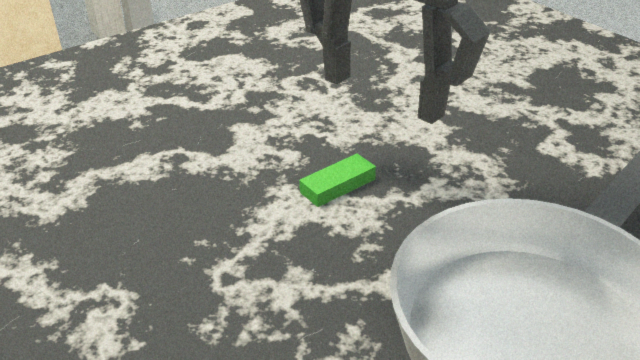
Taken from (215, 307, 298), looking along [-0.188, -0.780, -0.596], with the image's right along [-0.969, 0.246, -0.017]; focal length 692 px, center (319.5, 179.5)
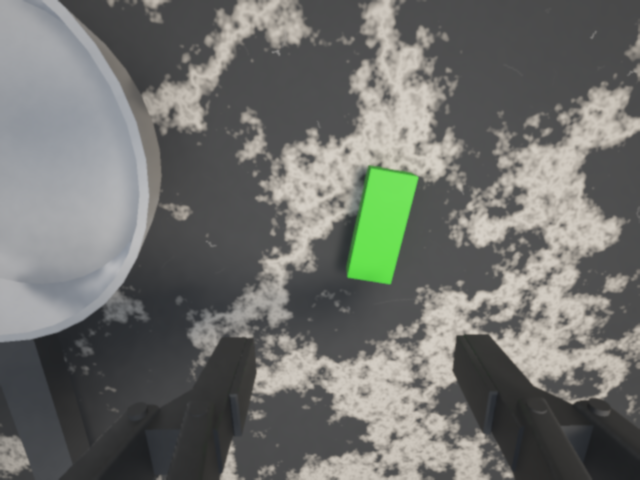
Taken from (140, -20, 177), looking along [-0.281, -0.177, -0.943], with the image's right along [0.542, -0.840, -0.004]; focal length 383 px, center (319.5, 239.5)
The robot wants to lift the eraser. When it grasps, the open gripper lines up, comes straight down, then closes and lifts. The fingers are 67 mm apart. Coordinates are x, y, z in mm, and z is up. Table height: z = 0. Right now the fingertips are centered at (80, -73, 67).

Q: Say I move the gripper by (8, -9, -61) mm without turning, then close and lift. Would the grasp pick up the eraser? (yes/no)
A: yes
